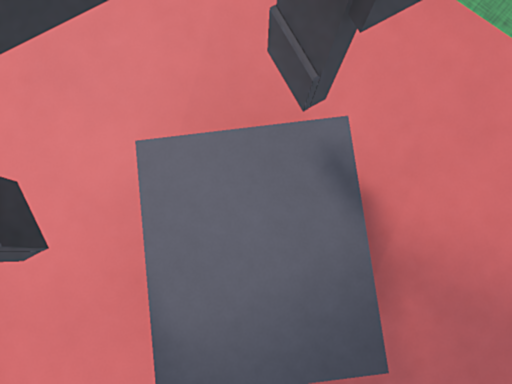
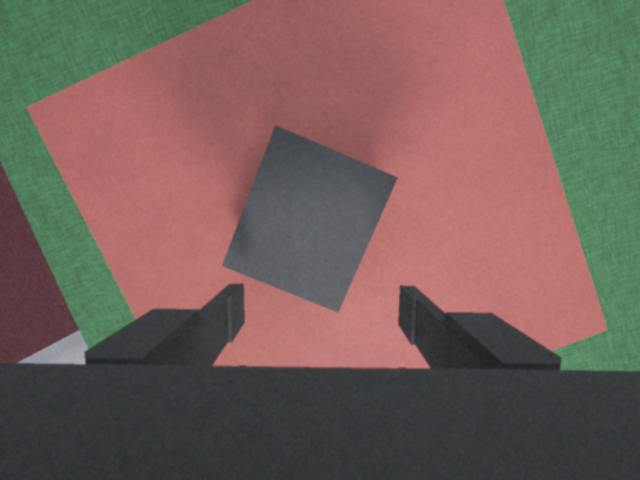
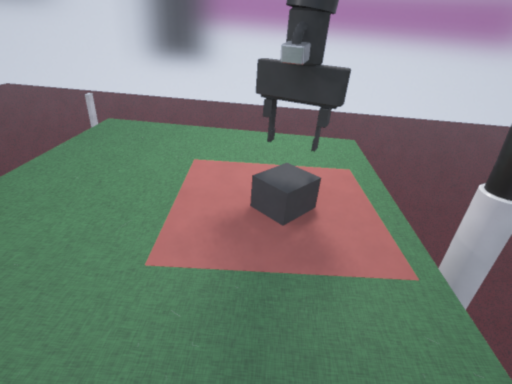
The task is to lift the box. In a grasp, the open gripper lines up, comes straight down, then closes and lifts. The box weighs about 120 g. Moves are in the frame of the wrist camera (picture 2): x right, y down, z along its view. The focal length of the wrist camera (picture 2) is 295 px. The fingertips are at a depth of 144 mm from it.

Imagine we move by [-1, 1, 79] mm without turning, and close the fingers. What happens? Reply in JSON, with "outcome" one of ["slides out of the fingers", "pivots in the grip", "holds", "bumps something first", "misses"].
{"outcome": "bumps something first"}

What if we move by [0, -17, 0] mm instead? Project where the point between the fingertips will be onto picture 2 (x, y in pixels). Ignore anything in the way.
[321, 269]

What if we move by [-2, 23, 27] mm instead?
[317, 334]
